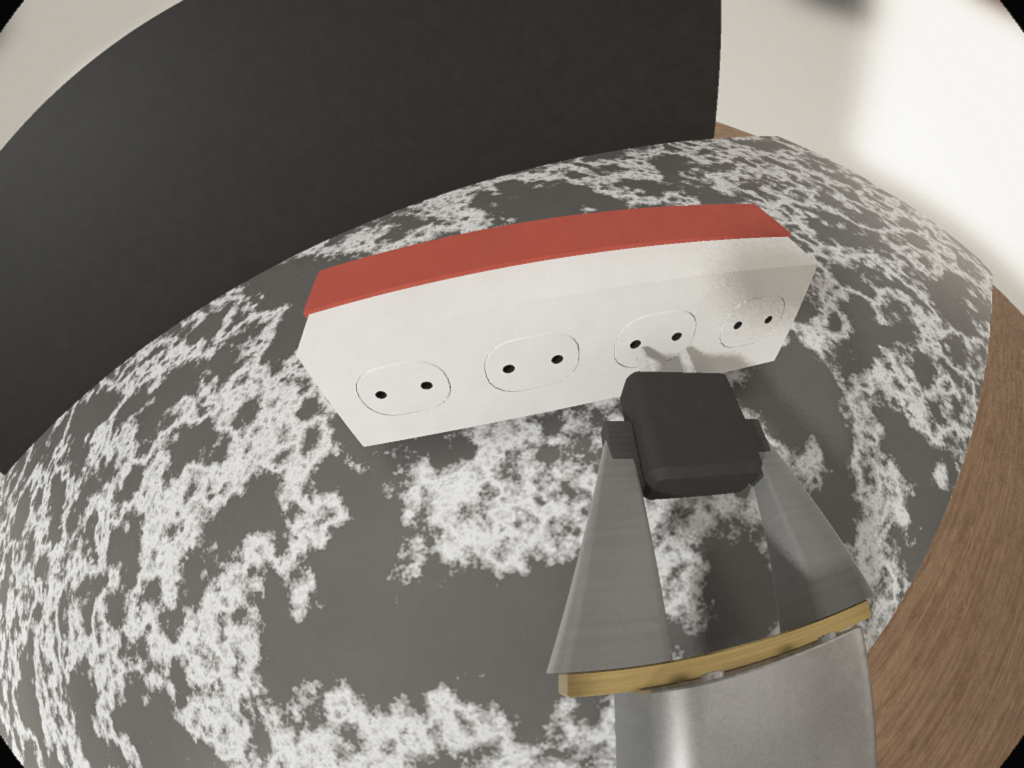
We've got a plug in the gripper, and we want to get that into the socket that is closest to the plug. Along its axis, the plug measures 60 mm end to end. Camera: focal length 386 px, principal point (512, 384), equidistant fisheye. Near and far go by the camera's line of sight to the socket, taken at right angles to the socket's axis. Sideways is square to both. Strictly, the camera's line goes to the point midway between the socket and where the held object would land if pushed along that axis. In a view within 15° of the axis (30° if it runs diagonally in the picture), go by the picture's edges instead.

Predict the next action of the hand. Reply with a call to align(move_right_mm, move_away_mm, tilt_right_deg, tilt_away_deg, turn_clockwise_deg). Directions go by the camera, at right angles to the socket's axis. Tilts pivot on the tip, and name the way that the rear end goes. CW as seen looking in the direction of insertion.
align(0.7, -1.5, 7, 8, -7)
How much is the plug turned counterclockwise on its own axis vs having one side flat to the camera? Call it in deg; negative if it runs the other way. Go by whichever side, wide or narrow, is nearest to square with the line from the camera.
-31
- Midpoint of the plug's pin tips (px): (661, 352)
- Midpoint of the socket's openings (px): (656, 340)
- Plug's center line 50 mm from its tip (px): (696, 459)
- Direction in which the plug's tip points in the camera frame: [0.01, -0.73, 0.68]
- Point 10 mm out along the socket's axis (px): (666, 357)
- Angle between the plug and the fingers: 0°
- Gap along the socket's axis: 5.2 mm
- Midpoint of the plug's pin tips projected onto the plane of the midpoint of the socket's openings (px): (656, 343)
